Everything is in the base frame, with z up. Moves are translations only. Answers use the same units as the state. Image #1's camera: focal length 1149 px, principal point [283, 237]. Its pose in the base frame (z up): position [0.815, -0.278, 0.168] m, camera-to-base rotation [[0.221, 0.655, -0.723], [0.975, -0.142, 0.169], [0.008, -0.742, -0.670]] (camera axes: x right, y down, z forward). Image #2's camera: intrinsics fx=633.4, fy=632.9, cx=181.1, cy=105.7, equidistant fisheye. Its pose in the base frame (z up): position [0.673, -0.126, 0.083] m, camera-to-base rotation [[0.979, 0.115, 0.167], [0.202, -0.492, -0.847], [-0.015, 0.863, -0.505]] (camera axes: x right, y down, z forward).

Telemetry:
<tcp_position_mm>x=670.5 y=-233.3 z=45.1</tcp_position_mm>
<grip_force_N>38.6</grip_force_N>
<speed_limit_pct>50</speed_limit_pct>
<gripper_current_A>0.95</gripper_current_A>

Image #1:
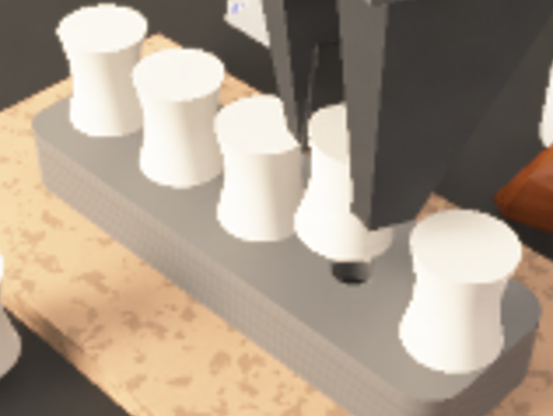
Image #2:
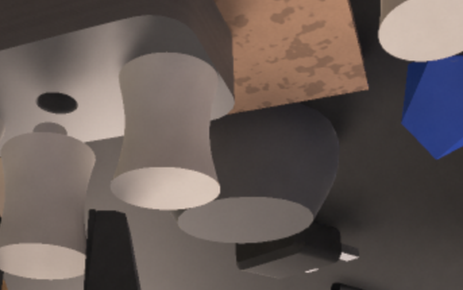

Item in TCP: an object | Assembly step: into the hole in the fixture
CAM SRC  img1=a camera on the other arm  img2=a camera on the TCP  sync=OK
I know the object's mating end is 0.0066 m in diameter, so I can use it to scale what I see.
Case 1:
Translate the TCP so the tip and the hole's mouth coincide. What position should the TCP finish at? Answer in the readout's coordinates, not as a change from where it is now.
x=671.2 y=-231.1 z=40.2
